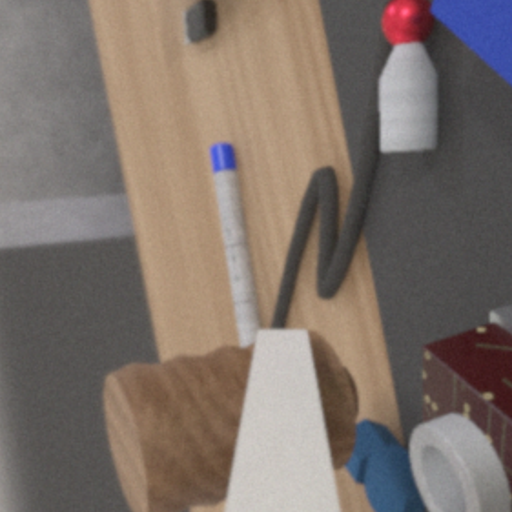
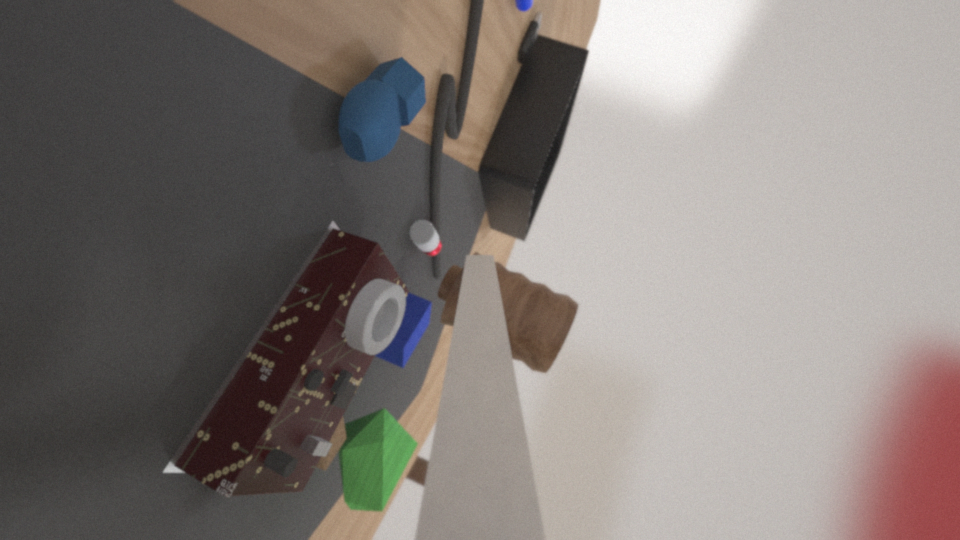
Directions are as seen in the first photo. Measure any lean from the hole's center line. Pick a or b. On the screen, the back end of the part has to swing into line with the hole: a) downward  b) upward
a
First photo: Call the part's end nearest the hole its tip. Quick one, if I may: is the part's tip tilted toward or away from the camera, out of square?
Away
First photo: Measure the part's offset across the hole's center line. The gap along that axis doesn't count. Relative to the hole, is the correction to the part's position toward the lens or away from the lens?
Toward the lens
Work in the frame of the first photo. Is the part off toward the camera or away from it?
away
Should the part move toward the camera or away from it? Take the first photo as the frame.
toward
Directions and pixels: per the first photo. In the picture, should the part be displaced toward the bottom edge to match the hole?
Yes
